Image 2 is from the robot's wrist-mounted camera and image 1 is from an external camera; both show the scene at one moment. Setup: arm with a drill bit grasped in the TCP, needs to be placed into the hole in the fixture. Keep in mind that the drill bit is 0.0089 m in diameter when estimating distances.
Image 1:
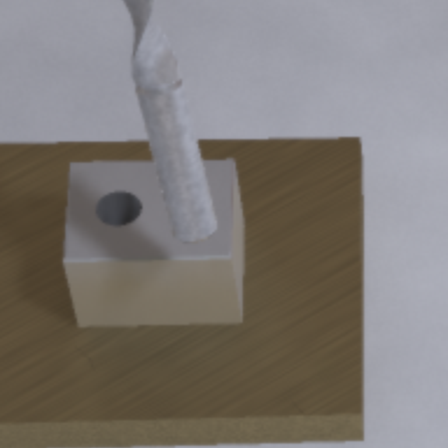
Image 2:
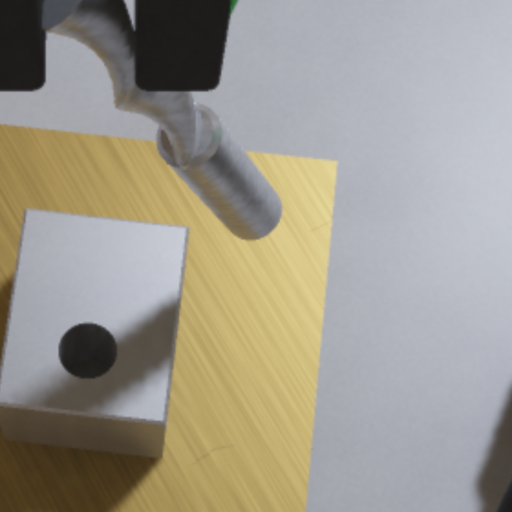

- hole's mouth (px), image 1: [118, 208]
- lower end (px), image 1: [195, 233]
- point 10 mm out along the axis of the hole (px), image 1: [112, 175]
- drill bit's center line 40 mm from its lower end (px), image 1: [149, 48]
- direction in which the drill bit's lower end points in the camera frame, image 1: [0.08, 0.77, 0.63]
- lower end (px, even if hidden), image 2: [254, 213]
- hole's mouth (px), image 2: [87, 350]
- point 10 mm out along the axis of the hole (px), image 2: [86, 329]
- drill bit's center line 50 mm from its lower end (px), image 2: [143, 82]
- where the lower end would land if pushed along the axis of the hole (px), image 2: [244, 260]
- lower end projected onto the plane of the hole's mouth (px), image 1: [206, 293]
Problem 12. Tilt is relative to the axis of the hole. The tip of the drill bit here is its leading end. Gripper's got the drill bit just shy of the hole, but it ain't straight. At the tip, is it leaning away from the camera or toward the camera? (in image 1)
Toward
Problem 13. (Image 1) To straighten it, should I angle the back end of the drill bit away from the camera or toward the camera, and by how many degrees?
Toward the camera, 20 degrees
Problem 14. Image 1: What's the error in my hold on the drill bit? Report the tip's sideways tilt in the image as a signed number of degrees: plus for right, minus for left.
3°
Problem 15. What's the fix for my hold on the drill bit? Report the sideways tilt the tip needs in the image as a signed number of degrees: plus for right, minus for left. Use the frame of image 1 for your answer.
-3°
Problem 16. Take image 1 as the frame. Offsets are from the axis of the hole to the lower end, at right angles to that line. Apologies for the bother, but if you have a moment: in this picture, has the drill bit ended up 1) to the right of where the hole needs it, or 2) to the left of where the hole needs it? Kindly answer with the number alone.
1
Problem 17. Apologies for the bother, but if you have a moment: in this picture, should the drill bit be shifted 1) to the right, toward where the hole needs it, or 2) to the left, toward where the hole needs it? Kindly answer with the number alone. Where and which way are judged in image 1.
2
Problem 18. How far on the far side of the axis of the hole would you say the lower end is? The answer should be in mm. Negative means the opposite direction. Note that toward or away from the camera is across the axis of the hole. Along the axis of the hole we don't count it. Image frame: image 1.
-26
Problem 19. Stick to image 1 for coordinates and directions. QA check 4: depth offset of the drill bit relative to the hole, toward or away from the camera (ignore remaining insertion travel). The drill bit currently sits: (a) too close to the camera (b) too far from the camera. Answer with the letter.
a
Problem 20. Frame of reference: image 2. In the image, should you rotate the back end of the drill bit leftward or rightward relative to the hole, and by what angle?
Rightward, 19°
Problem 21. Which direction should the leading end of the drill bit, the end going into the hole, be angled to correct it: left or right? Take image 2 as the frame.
left
